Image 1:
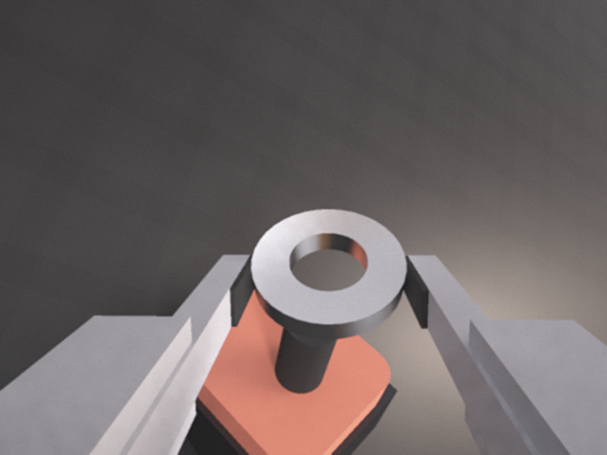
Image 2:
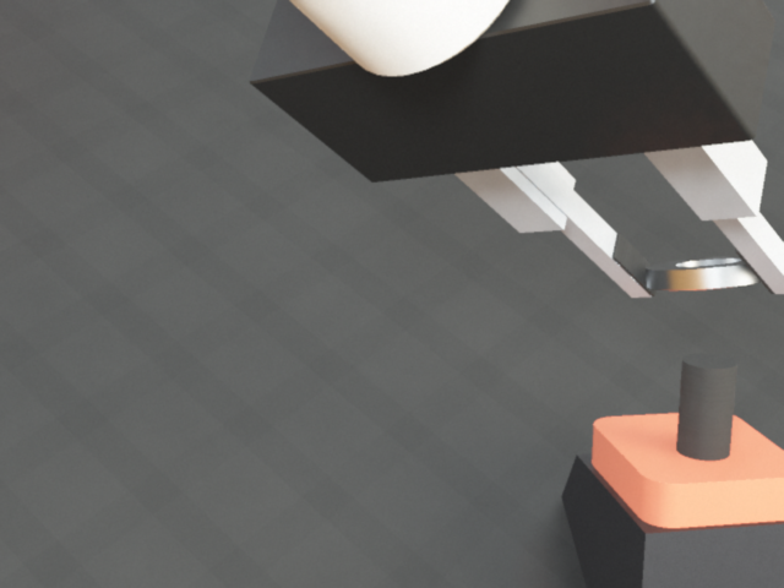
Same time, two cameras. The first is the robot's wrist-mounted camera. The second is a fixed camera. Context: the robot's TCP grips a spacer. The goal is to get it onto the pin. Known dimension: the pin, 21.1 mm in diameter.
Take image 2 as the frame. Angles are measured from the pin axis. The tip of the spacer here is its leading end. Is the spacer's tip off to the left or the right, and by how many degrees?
The right, 8°
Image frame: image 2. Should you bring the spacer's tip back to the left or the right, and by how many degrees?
The left, 8°
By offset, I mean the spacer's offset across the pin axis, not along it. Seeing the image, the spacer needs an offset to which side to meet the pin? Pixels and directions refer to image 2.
The right
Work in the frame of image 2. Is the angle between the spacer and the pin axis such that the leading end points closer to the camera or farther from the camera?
Closer
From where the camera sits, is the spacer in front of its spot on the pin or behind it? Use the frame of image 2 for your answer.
in front
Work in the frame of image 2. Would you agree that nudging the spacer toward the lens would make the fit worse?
Yes
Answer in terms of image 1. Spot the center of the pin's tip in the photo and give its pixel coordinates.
(313, 320)
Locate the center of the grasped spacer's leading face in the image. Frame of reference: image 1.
(328, 276)
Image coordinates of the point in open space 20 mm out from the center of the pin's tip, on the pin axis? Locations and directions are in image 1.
(322, 288)
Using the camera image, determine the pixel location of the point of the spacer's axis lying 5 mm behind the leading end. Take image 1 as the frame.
(328, 266)
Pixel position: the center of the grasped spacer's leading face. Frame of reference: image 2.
(709, 282)
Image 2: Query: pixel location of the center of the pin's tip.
(709, 360)
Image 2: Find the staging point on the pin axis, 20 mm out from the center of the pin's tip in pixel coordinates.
(713, 311)
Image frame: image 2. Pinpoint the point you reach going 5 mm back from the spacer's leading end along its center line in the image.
(708, 269)
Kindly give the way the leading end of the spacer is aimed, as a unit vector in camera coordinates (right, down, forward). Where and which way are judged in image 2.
[0.10, 0.99, 0.09]
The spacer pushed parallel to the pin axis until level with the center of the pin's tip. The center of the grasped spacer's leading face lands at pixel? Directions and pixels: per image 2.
(703, 363)
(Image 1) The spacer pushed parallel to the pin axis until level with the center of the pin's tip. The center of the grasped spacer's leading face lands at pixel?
(312, 331)
